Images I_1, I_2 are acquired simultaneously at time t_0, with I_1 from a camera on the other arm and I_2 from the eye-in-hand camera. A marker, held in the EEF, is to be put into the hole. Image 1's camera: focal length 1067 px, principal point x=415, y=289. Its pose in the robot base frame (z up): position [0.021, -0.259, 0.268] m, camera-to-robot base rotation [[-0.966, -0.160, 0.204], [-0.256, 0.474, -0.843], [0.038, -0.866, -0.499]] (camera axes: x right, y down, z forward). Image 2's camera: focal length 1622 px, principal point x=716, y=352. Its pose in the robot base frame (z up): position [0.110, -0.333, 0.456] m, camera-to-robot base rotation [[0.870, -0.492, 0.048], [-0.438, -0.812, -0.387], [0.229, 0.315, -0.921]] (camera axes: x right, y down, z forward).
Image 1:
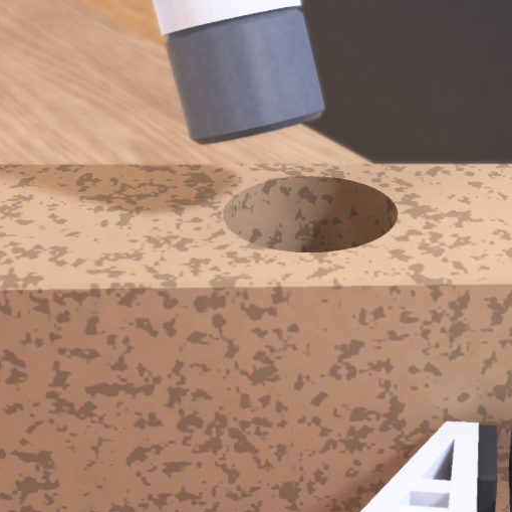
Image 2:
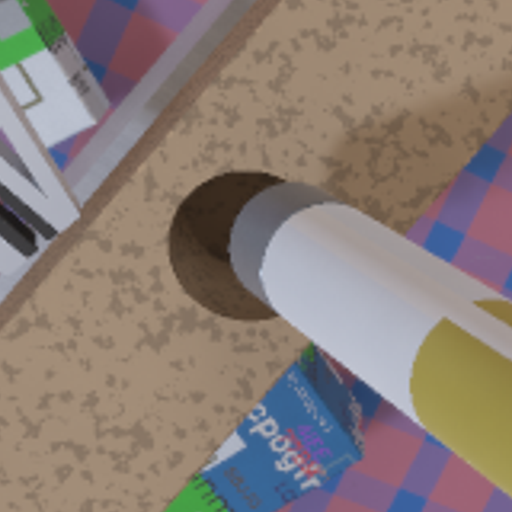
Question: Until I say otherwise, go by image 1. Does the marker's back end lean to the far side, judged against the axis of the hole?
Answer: yes
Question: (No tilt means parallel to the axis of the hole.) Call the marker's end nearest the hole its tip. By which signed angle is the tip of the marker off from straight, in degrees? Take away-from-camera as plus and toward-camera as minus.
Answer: -18°
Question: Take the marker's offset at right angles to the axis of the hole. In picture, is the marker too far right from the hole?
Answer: No
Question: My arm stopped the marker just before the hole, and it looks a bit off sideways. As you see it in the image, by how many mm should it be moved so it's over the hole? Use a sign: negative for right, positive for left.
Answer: -6.7 mm
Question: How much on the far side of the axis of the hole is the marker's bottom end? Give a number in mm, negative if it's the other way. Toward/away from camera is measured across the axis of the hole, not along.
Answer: 2.5
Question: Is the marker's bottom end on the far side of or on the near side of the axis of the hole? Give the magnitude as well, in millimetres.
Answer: 2.5 mm to the far side
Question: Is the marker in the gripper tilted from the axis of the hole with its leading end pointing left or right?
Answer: right
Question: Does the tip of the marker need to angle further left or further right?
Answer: Further left
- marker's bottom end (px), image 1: x=259, y=130
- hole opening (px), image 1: x=311, y=211
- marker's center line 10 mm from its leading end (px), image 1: x=240, y=55
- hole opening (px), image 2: x=249, y=247
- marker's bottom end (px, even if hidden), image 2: x=288, y=241
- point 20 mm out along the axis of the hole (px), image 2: x=244, y=282
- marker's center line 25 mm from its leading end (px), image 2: x=355, y=287
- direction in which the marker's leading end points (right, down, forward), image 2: [-0.57, -0.30, 0.77]
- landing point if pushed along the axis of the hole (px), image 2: x=289, y=223
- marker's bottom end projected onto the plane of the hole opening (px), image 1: x=262, y=204
